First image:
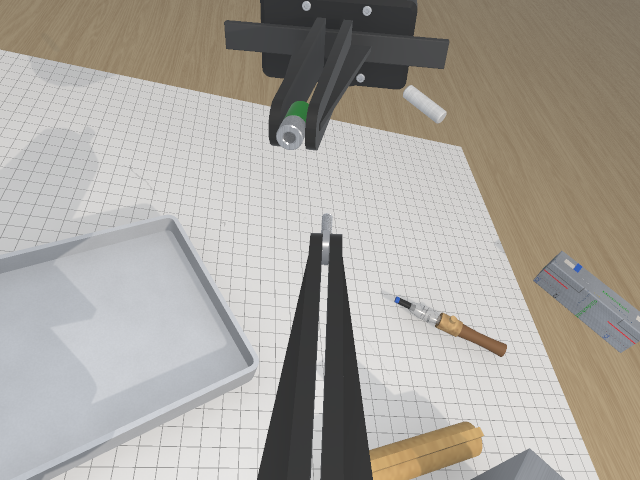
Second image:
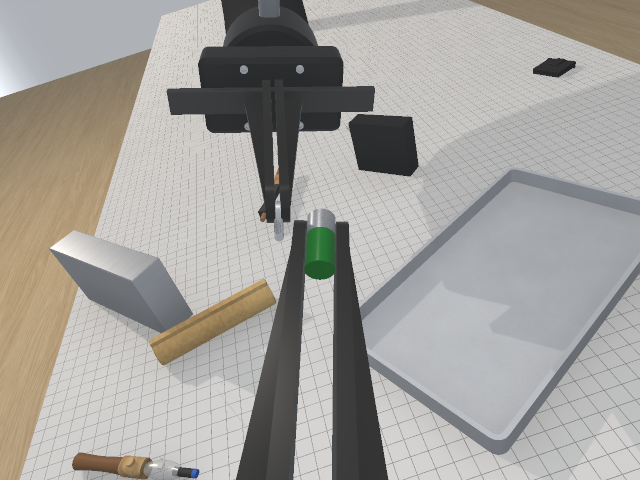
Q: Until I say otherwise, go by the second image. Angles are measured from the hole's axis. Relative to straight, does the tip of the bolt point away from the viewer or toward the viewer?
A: toward
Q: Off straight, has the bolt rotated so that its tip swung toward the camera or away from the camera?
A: Toward the camera
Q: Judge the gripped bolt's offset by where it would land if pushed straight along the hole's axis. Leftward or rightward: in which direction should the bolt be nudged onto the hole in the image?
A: Rightward
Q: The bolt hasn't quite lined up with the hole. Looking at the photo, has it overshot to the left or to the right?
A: It has overshot to the left.
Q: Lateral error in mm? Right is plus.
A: -15 mm
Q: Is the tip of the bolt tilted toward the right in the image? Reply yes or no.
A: yes
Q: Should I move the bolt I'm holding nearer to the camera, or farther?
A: I should move it nearer.
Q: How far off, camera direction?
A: 25 mm too far from the camera.
